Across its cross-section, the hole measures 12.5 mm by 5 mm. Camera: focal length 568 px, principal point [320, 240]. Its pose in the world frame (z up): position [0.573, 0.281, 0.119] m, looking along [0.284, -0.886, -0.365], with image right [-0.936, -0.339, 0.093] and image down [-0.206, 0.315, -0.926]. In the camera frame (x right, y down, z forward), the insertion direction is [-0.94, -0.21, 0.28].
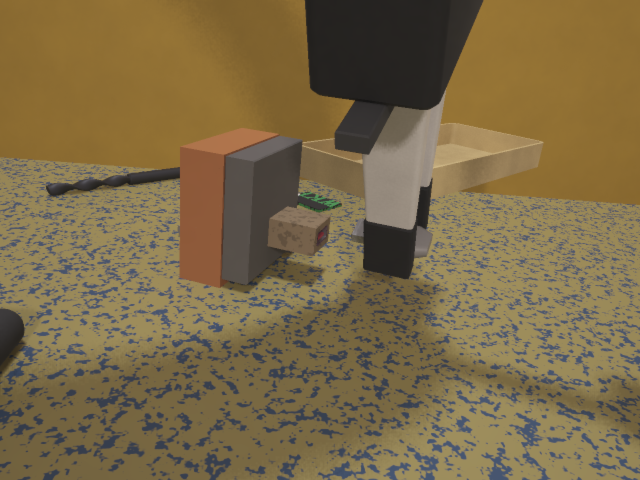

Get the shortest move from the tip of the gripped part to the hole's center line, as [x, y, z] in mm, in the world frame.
[0.0, 0.0, -6.3]
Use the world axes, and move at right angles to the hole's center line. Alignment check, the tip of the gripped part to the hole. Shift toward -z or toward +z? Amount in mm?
6 mm -z
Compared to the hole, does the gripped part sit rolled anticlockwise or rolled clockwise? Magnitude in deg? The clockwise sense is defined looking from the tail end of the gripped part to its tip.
22.5° anticlockwise
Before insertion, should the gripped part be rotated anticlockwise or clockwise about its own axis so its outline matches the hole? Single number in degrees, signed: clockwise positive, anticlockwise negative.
22.5
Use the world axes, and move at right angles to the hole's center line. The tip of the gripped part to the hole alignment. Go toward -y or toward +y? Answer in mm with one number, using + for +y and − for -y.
0
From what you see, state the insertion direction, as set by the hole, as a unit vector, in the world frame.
[1.00, 0.00, 0.00]
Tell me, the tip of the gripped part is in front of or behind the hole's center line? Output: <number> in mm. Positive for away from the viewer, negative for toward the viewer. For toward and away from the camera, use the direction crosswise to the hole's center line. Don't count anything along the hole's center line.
-2
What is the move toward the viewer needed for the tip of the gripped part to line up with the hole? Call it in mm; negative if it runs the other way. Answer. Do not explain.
-2
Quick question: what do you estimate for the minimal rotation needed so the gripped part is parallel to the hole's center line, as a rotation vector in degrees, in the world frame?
[0, 0, 0]
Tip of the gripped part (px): [355, 229]
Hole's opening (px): [322, 235]
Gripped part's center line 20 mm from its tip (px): [397, 238]
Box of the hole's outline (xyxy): [317, 226, 327, 244]
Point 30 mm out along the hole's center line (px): [383, 248]
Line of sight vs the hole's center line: 73.6°
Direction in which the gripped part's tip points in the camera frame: [-0.94, -0.21, 0.28]
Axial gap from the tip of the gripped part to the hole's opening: 16 mm
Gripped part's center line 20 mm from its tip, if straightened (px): [397, 238]
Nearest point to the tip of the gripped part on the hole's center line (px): [353, 242]
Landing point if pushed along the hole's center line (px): [323, 222]
